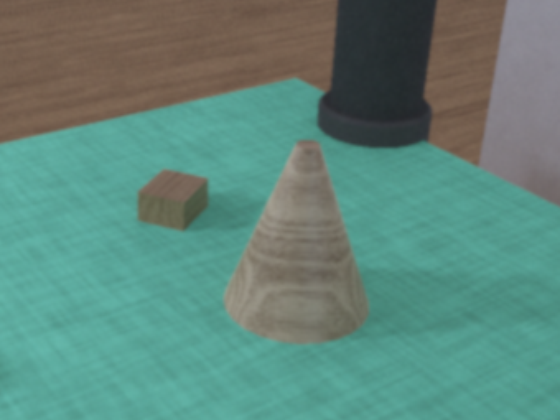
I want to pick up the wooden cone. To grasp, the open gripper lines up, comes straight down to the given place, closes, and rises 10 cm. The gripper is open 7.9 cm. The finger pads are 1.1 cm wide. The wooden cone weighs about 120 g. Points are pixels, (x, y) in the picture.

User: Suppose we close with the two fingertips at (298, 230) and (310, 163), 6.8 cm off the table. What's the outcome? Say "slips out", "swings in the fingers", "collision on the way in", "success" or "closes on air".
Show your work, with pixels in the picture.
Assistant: Way in: clear.
The fingers overlap it by 2.9 cm from their tips.
Width at the pads: 3.1 cm
Once gripped, the pads press on it about 20° from head-on.
Weight: about 120 g
Center of mass: (299, 258), 0.1 cm horizontally from the middle of where it's gripped
The pads can hold that.
Answer: success
